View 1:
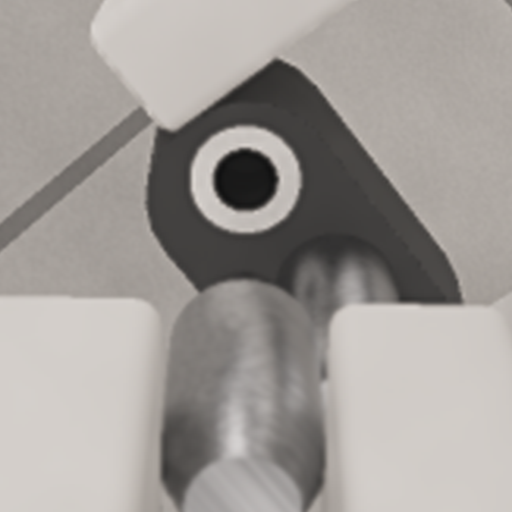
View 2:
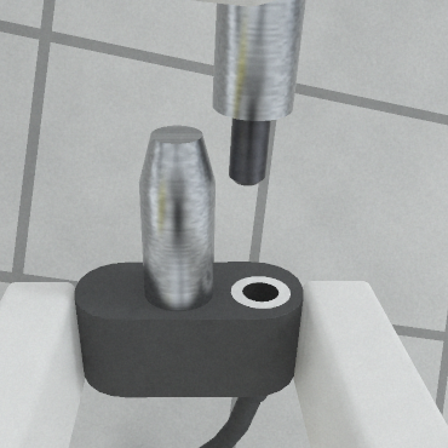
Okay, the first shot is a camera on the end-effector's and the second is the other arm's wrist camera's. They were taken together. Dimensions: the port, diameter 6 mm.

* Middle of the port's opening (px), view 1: [245, 180]
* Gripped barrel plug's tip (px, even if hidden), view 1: [243, 299]
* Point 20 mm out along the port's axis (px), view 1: [243, 263]
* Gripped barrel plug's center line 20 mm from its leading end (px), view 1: [243, 399]
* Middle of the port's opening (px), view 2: [260, 292]
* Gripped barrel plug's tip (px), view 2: [246, 180]
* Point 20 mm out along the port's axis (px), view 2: [269, 175]
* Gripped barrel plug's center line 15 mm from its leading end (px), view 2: [254, 76]
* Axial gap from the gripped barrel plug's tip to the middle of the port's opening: 18 mm
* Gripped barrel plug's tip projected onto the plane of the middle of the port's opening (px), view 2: [241, 284]
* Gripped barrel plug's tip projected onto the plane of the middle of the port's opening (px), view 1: [245, 221]
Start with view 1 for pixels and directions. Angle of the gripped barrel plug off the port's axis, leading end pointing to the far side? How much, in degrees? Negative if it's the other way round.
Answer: 2
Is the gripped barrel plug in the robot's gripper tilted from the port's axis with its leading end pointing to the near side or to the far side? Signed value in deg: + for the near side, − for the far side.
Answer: -2
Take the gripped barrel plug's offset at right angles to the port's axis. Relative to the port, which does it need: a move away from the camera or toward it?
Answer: toward
